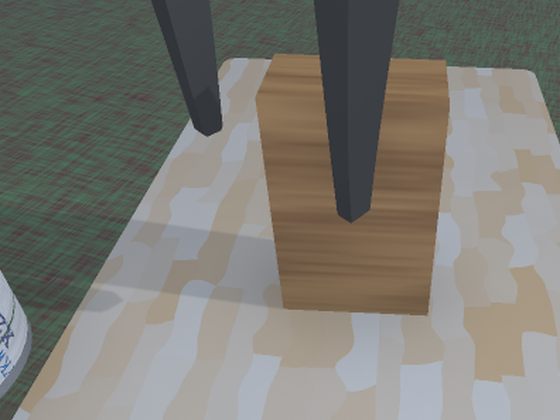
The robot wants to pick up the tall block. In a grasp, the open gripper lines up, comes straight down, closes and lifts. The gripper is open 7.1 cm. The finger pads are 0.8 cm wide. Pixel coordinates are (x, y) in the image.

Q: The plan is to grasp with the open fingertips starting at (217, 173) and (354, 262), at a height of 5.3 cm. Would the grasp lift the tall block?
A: No.
